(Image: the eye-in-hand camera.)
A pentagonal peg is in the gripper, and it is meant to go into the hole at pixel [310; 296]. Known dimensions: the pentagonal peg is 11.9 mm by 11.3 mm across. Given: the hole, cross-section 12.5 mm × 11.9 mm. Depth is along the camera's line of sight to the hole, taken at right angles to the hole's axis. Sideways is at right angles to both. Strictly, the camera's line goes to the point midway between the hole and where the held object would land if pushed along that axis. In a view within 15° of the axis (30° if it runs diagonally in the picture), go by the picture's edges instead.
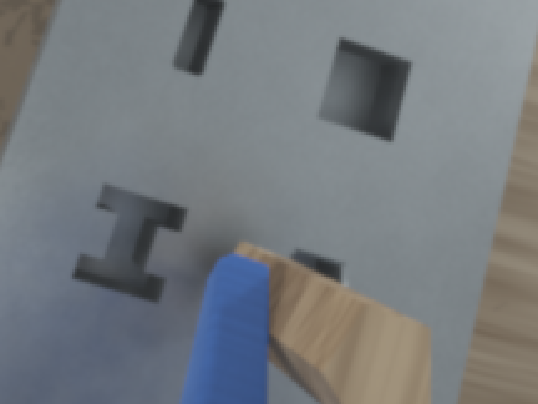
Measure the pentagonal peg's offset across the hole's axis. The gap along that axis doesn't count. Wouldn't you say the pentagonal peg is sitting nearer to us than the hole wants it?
Yes

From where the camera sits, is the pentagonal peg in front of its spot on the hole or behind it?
in front

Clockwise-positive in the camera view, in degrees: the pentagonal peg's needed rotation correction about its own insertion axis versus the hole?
-3°

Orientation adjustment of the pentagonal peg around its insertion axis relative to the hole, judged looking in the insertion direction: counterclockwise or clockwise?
counterclockwise

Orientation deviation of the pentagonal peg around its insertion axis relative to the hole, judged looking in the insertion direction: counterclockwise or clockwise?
clockwise
